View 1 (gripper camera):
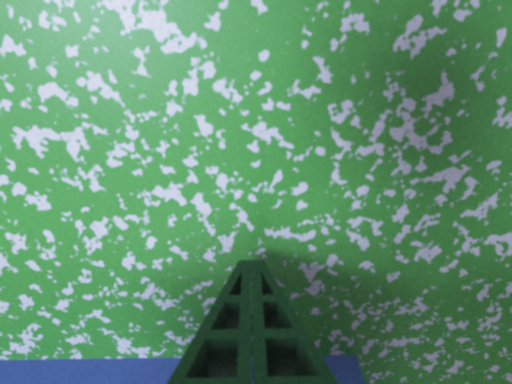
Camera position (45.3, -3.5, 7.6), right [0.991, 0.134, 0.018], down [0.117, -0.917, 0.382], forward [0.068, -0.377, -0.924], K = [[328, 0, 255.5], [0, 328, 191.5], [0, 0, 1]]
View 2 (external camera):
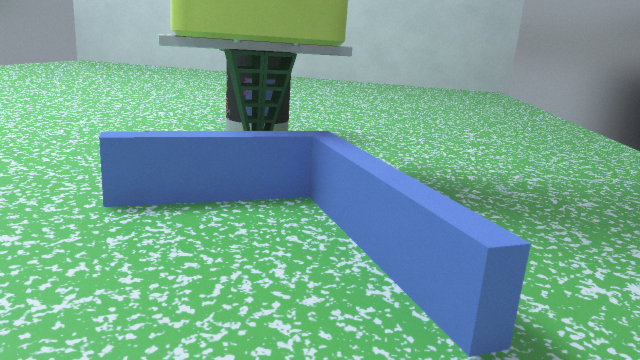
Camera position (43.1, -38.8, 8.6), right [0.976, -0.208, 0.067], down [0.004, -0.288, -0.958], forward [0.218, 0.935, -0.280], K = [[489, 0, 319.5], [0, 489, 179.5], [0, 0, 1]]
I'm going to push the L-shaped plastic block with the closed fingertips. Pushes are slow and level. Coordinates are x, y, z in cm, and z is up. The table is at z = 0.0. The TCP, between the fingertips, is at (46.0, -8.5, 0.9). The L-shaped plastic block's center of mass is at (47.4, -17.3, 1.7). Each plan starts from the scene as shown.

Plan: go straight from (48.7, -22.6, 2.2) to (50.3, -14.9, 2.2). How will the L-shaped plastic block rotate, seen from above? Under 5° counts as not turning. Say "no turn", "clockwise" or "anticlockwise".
anticlockwise

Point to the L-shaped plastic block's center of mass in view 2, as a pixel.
(303, 188)

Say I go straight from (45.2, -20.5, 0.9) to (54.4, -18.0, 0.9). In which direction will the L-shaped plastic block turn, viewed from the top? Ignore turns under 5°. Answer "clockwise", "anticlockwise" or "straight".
anticlockwise

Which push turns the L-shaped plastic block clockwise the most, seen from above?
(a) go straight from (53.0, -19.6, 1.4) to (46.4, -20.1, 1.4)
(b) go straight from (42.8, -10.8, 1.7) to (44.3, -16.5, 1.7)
(a)

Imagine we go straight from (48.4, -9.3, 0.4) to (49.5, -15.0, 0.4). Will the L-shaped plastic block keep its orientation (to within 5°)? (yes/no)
no

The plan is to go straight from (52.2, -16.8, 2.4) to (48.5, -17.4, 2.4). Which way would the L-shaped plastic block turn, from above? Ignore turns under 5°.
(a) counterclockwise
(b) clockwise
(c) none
c

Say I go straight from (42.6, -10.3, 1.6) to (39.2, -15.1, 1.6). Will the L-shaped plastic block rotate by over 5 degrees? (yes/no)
yes

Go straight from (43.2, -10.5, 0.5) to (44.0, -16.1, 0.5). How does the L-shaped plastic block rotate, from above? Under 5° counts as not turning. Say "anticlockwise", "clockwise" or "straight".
anticlockwise

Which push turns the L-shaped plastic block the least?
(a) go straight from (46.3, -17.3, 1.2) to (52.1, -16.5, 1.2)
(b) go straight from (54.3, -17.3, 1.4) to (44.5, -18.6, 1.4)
(a)

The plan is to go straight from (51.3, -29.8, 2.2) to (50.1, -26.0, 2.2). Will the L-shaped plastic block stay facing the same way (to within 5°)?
Yes
